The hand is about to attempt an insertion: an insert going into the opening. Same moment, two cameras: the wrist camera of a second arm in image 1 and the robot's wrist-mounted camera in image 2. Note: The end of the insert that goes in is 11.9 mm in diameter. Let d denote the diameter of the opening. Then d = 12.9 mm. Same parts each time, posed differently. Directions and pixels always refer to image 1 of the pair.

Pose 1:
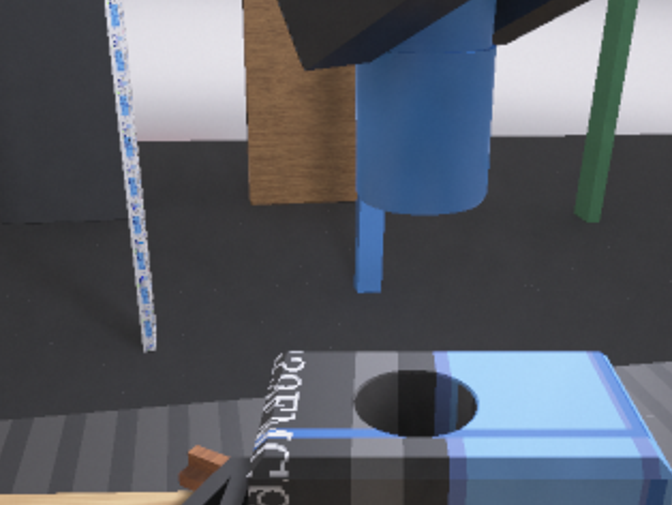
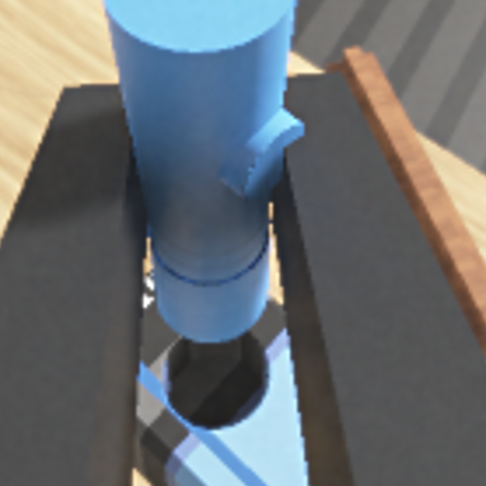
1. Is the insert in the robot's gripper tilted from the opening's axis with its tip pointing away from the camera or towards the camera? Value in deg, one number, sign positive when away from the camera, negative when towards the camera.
0
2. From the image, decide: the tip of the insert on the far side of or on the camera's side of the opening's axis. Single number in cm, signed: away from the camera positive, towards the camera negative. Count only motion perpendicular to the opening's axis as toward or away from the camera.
0.00
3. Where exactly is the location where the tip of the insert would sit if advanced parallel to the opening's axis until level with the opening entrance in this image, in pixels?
(415, 401)
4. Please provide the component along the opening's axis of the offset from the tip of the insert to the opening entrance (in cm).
2.21 cm

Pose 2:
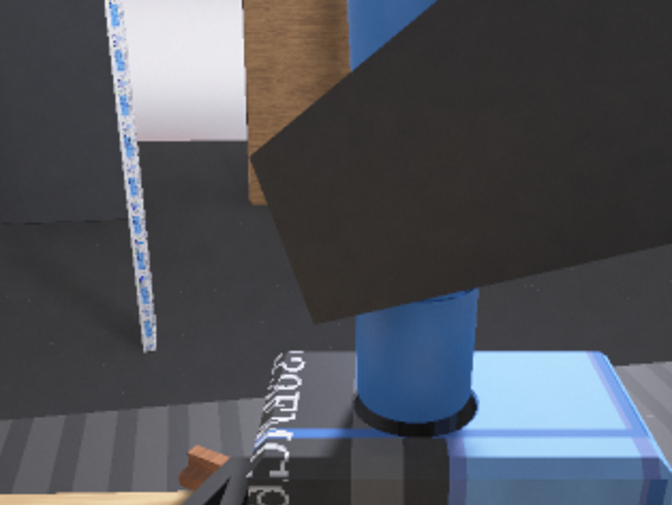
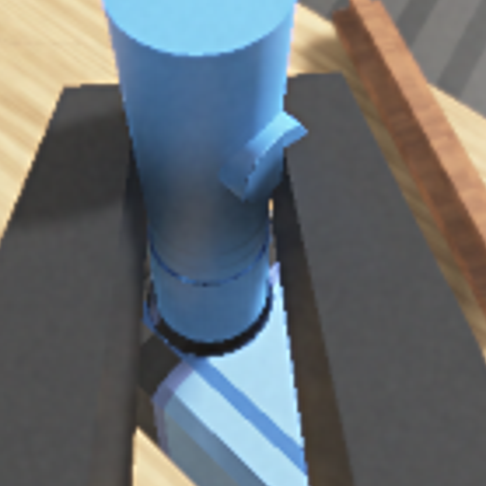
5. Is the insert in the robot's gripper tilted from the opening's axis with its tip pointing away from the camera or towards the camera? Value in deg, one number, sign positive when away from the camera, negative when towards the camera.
0
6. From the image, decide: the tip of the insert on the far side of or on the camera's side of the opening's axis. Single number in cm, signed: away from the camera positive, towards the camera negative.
0.03
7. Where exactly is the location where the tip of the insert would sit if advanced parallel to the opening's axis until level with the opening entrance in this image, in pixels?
(413, 399)
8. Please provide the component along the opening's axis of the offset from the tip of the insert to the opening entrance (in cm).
0.08 cm

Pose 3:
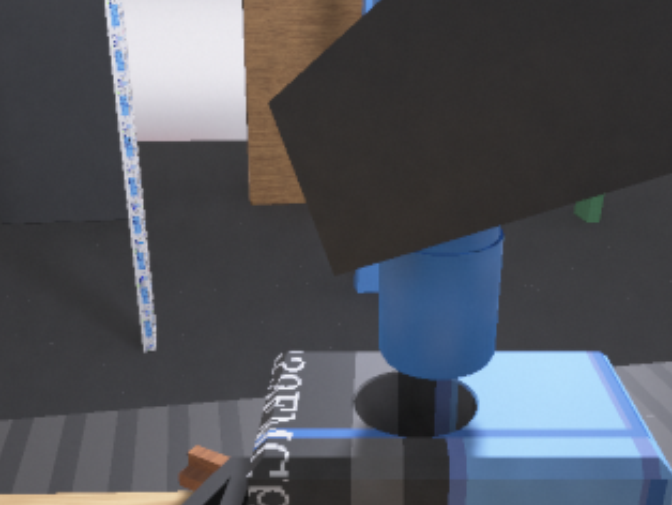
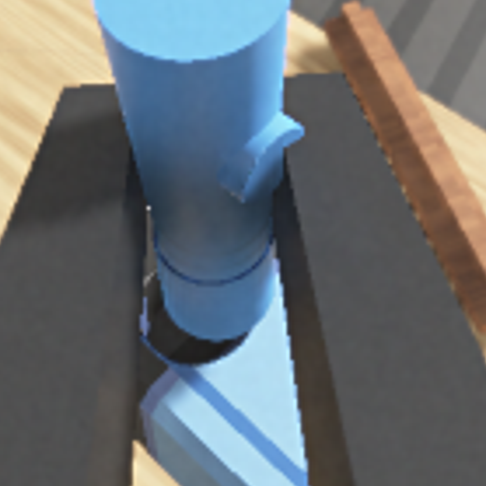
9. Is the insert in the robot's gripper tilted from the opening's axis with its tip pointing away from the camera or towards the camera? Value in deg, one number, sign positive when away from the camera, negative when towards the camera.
2
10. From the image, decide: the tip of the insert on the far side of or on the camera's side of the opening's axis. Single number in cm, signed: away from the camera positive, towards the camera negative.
0.15
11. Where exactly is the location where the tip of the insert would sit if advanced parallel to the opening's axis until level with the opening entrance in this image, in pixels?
(434, 394)
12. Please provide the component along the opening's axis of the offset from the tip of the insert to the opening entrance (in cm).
0.53 cm

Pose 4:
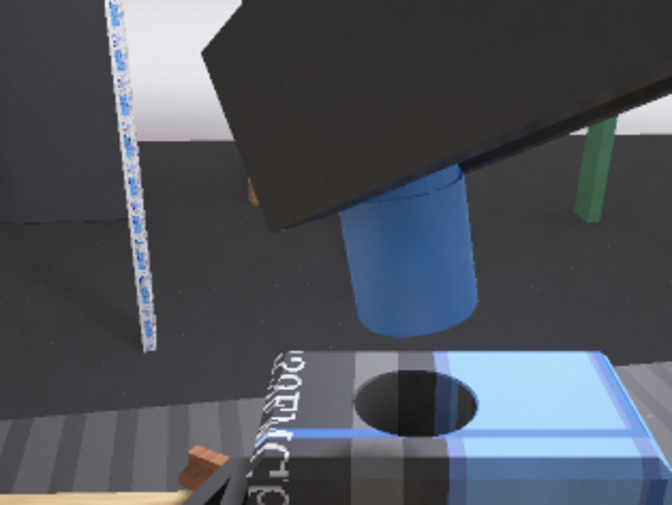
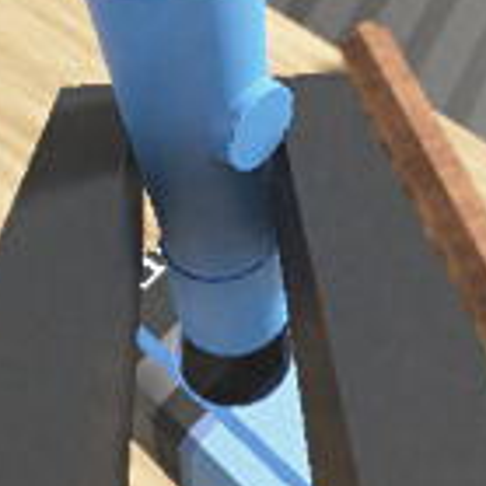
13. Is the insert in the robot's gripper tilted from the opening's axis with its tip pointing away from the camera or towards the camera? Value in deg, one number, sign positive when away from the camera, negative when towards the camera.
-1
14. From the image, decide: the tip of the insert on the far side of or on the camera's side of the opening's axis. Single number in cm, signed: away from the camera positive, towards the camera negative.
0.02
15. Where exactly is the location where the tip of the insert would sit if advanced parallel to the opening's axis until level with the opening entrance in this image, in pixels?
(415, 400)
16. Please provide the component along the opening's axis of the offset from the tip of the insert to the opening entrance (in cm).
1.04 cm

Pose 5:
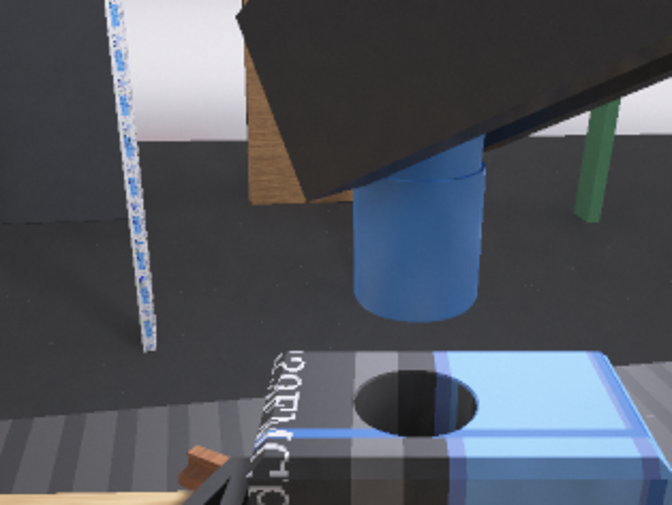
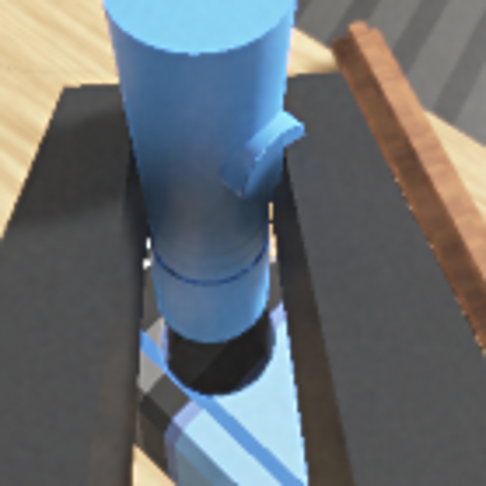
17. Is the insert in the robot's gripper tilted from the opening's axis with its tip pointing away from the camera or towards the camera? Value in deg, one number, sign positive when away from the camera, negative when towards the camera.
0
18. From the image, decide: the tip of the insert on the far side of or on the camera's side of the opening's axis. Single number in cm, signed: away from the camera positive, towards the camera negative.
-0.03
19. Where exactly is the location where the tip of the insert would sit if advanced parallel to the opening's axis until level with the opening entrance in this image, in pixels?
(412, 402)
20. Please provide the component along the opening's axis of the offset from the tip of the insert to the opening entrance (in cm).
1.21 cm
